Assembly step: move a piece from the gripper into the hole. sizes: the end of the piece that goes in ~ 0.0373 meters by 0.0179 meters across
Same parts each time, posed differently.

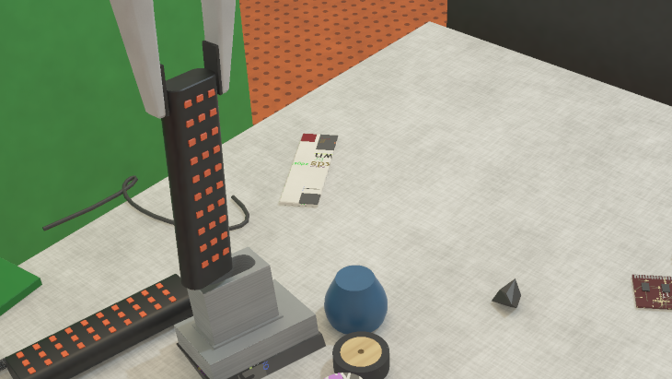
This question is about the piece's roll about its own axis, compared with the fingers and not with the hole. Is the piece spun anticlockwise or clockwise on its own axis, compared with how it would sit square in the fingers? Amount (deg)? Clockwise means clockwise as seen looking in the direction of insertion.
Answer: 5° anticlockwise
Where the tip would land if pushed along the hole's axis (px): [209, 285]

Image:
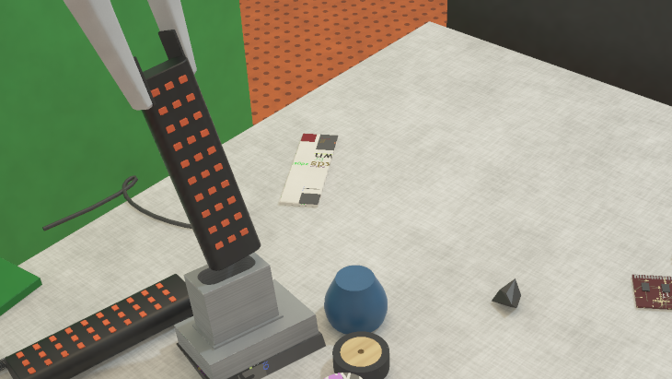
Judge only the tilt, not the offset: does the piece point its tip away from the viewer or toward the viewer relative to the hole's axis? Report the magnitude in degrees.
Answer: 5° toward
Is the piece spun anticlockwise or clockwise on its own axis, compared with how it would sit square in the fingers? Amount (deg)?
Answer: 30° clockwise
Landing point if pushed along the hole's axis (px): [237, 266]

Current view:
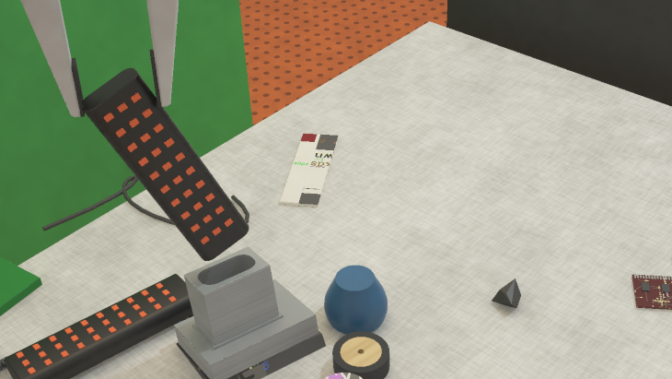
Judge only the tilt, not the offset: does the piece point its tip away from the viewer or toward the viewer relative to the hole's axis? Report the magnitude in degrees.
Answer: 9° away
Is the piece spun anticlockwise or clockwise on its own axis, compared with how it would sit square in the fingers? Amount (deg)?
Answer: 16° anticlockwise
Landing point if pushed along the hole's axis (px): [230, 267]

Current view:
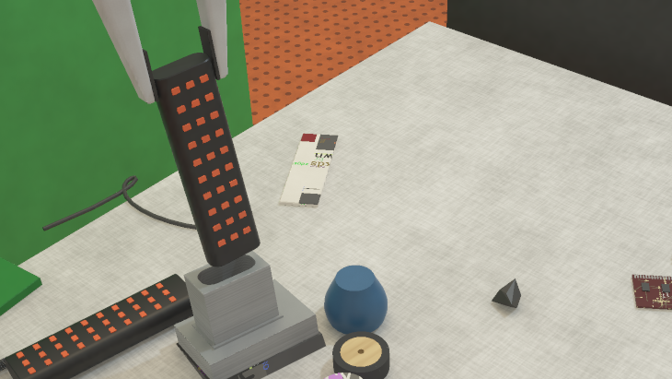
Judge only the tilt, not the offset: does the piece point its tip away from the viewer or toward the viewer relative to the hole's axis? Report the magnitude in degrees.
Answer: 2° away
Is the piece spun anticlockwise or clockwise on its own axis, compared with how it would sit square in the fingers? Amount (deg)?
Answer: 0°
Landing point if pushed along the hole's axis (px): [236, 267]

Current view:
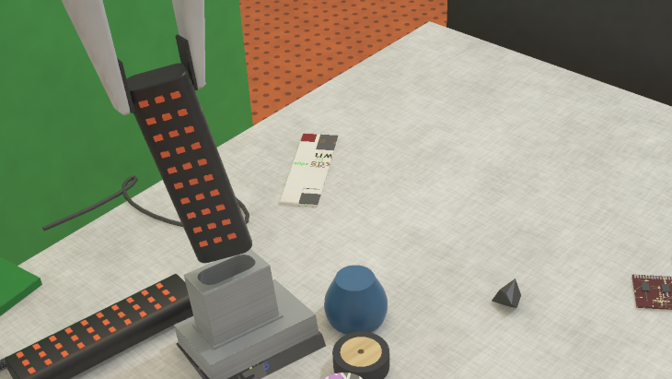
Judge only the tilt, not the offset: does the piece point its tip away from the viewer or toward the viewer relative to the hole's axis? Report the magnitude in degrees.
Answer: 8° away
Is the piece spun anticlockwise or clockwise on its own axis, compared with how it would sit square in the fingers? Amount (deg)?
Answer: 26° clockwise
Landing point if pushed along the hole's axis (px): [229, 271]
